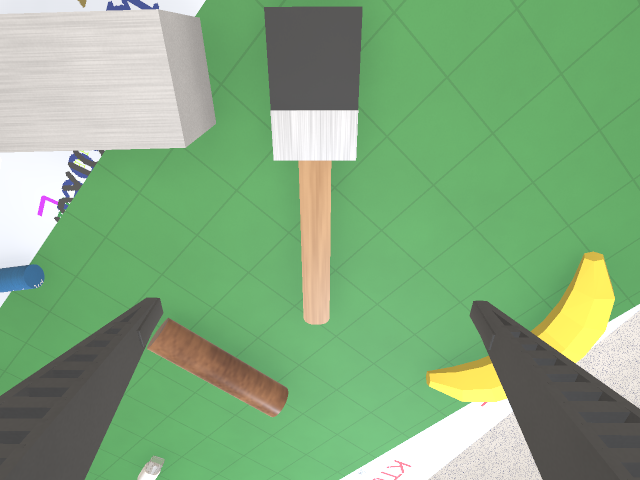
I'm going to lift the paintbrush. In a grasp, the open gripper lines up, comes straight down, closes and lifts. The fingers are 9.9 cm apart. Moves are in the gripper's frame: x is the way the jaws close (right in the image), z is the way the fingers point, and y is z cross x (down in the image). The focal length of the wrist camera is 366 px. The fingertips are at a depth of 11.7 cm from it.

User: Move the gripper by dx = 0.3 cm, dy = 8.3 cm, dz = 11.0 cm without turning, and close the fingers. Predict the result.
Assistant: It's held firmly, and lifts cleanly.
